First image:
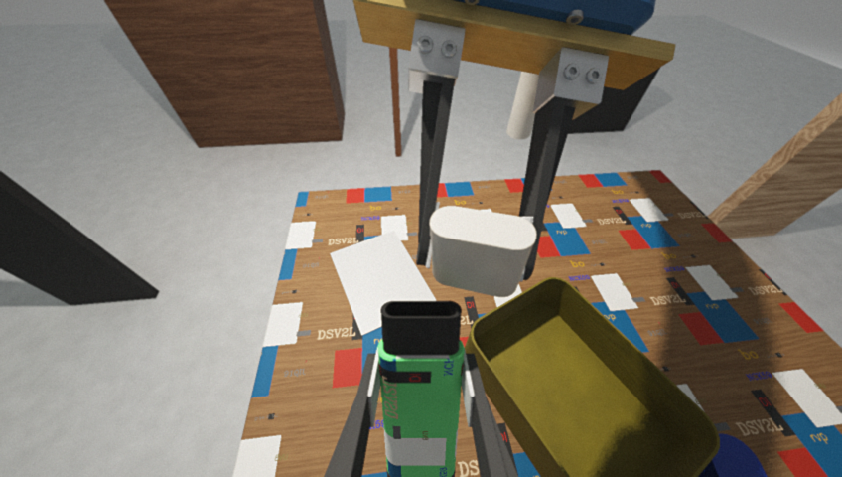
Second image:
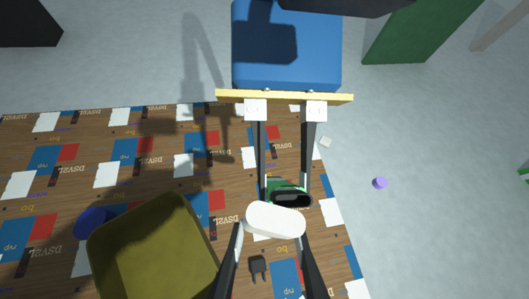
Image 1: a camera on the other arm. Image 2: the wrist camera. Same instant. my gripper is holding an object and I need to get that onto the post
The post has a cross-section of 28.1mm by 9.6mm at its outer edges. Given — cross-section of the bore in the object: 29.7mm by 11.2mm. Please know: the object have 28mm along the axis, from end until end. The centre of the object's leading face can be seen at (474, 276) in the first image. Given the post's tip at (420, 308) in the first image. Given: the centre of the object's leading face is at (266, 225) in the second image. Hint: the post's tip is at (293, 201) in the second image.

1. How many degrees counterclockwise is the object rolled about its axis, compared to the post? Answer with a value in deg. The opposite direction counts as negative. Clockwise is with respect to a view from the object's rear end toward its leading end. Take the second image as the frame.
-17

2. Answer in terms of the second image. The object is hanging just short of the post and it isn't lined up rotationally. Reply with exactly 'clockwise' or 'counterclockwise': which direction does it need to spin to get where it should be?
counterclockwise

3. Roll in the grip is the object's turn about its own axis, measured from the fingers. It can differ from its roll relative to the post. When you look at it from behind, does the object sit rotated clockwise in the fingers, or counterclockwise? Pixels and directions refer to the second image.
clockwise

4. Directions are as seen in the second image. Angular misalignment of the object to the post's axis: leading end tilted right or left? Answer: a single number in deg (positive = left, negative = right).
3

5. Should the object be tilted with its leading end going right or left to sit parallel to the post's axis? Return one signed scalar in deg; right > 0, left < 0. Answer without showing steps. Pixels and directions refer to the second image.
3

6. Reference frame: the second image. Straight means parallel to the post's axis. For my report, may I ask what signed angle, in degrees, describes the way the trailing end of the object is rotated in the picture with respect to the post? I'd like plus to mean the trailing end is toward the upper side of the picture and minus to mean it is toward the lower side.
+26°

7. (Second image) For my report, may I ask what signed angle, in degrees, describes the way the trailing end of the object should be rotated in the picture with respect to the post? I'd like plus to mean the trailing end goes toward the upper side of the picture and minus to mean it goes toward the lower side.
-26°

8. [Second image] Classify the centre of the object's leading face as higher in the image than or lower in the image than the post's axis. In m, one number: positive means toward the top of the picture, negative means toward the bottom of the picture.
-0.0135

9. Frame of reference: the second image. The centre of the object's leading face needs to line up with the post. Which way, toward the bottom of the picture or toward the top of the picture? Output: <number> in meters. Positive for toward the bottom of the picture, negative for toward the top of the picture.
-0.0135

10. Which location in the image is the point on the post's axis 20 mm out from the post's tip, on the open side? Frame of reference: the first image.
(420, 257)

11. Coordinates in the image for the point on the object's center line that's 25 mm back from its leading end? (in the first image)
(480, 233)

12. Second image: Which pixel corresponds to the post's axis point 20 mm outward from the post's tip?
(303, 209)

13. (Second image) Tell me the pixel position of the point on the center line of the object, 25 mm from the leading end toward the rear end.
(274, 219)

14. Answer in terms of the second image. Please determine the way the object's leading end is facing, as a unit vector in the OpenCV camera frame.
[-0.17, 0.47, 0.87]

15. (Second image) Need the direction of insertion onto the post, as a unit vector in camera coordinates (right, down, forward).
[-0.14, 0.04, 0.99]

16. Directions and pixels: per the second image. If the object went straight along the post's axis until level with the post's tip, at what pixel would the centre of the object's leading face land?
(265, 222)

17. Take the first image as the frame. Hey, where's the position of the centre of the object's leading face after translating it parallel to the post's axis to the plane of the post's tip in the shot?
(473, 287)

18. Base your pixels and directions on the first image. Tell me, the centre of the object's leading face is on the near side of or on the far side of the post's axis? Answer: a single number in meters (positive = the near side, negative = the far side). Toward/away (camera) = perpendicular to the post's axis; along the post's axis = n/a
-0.0155

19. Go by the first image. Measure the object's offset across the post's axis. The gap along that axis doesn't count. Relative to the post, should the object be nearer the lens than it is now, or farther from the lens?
Nearer

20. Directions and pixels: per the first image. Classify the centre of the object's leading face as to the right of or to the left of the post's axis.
right

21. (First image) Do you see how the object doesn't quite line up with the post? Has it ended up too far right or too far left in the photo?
It's ended up too far right.
